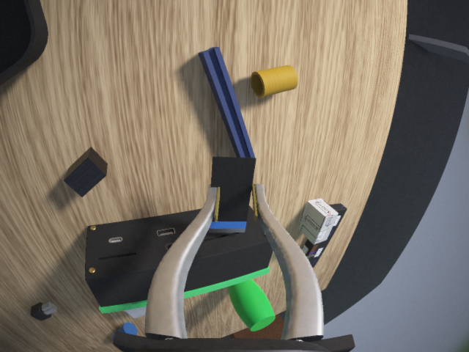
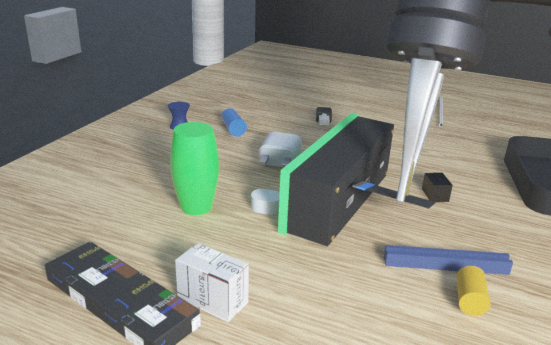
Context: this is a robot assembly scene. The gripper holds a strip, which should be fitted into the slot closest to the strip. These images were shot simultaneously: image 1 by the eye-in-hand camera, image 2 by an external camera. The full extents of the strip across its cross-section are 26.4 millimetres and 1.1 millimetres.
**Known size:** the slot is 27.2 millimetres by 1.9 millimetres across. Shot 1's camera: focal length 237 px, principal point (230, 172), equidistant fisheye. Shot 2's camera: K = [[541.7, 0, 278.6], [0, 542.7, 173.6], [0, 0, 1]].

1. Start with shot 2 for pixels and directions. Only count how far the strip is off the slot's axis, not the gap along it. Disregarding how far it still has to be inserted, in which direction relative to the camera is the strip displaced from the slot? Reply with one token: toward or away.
toward
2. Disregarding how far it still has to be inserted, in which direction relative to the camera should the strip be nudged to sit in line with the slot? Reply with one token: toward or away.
away
